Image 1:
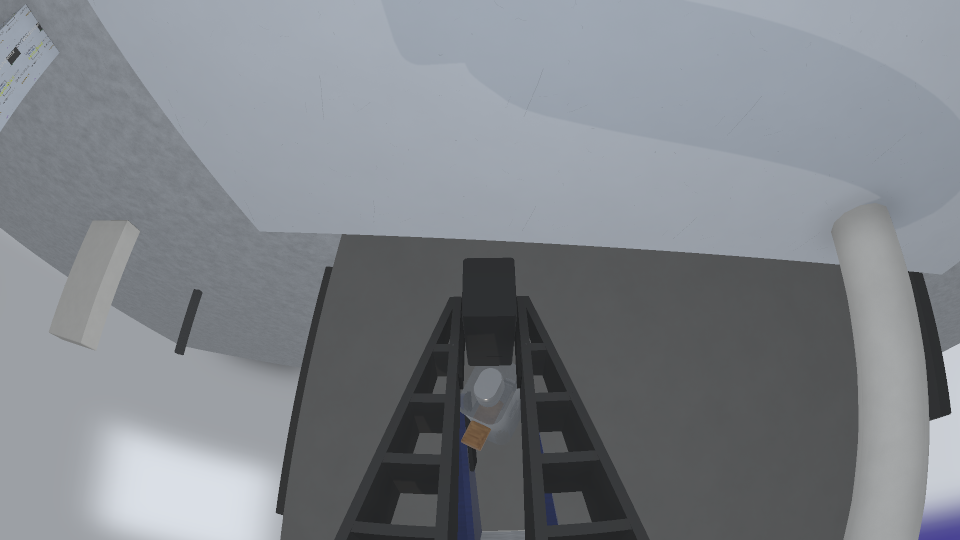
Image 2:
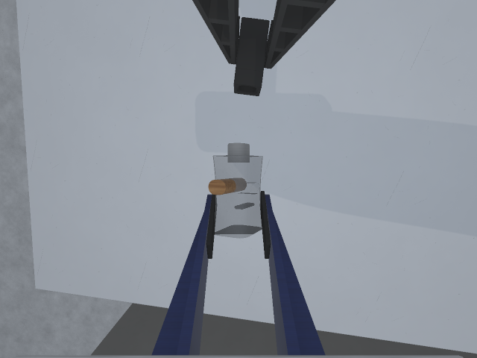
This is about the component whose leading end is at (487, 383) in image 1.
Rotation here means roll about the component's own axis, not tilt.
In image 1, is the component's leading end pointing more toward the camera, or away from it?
Toward
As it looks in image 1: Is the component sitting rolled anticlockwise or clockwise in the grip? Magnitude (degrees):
27 deg clockwise
